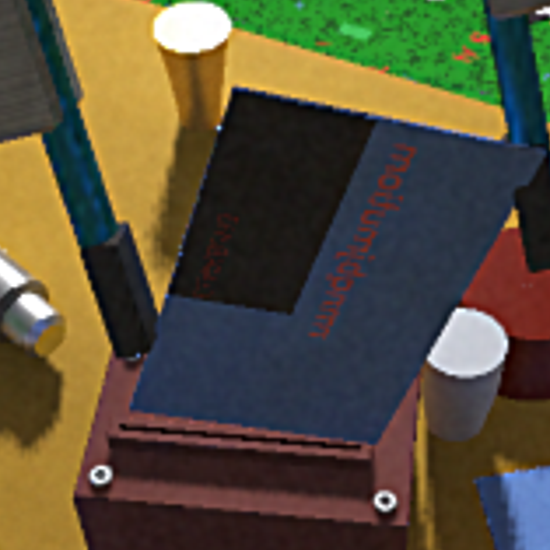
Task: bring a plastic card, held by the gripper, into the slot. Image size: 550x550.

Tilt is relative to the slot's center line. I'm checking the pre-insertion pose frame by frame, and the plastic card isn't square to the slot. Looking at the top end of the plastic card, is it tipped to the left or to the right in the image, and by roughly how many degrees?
To the right, about 18°
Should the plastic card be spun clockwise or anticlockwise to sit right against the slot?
clockwise
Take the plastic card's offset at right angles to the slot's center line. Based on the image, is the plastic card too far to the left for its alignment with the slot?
No
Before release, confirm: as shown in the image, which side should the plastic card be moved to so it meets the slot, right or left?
Left
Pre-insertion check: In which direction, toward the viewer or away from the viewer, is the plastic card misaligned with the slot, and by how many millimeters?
Toward the viewer, 7.3 mm
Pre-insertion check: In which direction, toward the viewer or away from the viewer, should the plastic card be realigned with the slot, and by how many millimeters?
Away from the viewer, 7.3 mm
